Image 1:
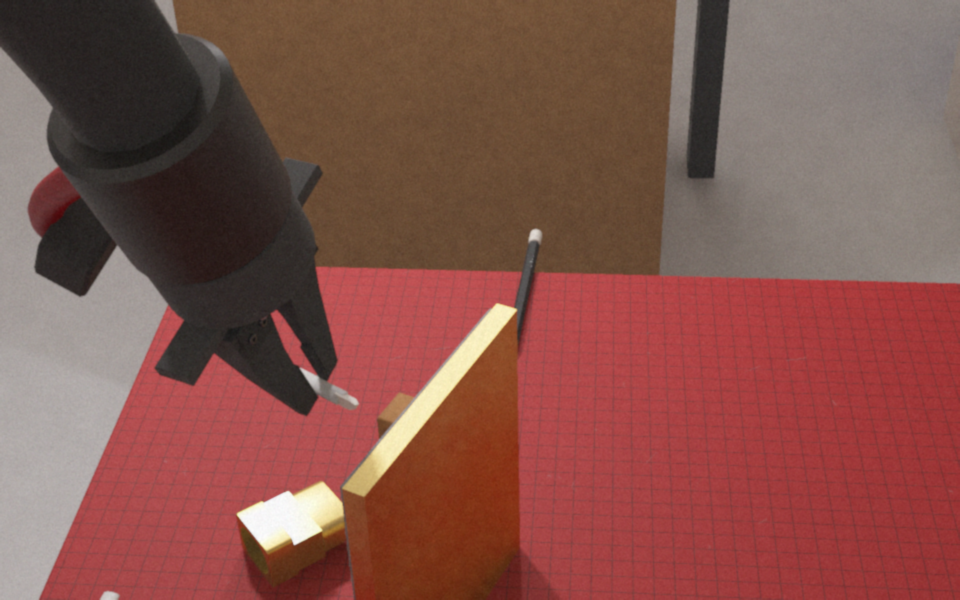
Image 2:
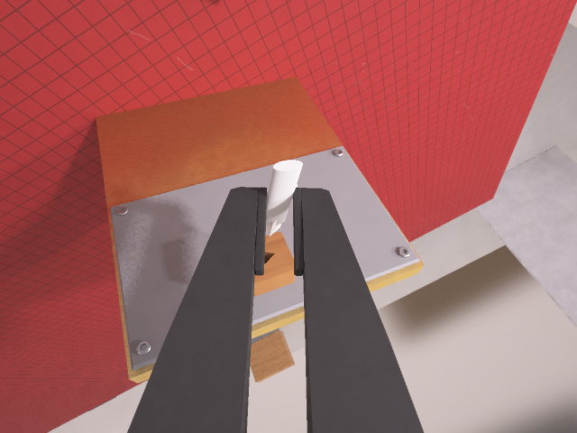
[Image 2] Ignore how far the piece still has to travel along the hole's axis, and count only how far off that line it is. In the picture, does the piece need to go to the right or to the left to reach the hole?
It needs to go to the left.
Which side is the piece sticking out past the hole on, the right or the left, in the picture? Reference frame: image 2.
right
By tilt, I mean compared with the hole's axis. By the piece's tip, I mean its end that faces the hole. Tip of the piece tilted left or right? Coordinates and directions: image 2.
Left
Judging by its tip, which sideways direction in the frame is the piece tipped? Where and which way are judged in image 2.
Left
